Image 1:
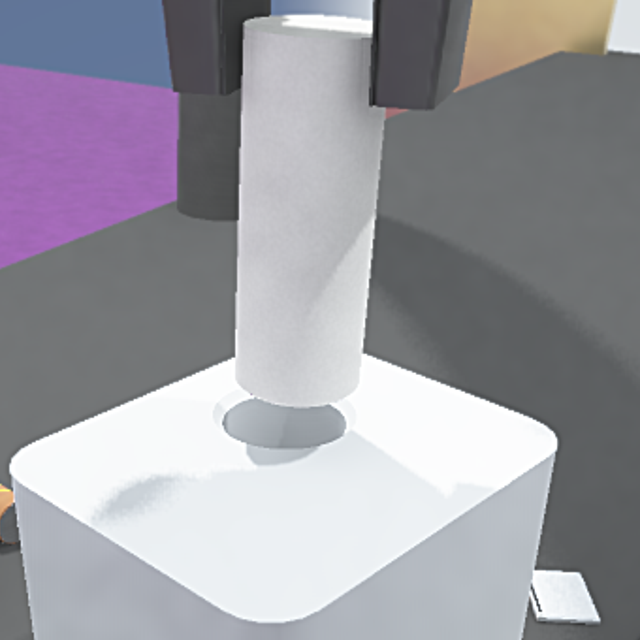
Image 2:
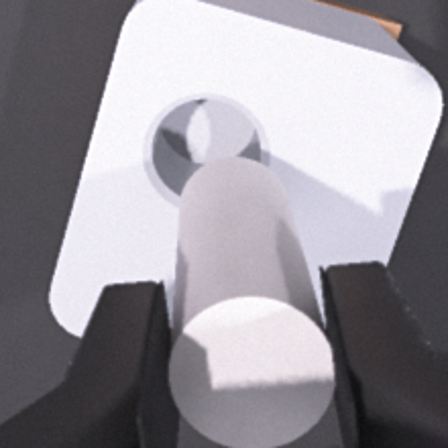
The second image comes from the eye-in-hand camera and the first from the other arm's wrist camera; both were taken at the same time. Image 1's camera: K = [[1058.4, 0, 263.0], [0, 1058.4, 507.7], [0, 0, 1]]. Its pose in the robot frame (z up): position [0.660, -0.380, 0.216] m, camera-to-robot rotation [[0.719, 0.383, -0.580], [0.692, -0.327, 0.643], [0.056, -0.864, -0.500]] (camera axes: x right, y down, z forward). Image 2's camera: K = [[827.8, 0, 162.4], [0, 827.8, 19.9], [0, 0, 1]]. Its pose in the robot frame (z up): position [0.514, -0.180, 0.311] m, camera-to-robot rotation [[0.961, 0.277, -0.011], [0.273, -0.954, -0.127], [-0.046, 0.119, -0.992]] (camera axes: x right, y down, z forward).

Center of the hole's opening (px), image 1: (284, 413)
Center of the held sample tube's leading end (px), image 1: (296, 381)
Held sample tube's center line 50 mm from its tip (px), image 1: (313, 108)
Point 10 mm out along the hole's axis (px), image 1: (285, 369)
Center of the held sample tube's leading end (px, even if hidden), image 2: (233, 207)
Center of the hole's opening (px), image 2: (206, 154)
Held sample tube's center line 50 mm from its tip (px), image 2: (246, 329)
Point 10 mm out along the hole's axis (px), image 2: (205, 170)
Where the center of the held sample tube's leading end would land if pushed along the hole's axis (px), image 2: (232, 186)
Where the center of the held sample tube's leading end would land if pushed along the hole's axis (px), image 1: (295, 436)
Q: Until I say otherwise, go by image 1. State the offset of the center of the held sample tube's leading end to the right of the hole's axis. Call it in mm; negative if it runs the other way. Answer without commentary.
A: +2.2
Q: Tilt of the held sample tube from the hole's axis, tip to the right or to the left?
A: Left
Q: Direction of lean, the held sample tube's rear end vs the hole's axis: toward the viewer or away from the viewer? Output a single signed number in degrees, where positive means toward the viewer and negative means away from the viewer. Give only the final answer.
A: -1
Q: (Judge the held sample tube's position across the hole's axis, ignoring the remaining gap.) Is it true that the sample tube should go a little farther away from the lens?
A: Yes
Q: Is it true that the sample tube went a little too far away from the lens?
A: No
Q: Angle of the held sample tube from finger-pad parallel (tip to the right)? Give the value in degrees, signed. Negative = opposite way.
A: -2
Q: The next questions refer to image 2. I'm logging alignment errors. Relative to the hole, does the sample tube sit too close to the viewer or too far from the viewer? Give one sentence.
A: It sits too far from the viewer.
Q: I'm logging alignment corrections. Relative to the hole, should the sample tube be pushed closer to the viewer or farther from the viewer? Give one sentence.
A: It should be pushed closer to the viewer.
